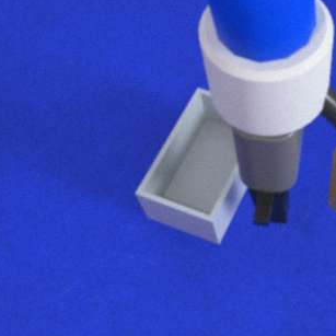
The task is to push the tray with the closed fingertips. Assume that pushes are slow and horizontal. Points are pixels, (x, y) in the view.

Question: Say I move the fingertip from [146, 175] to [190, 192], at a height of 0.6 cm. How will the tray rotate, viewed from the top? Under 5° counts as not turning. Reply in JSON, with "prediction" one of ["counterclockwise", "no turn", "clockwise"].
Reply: {"prediction": "counterclockwise"}
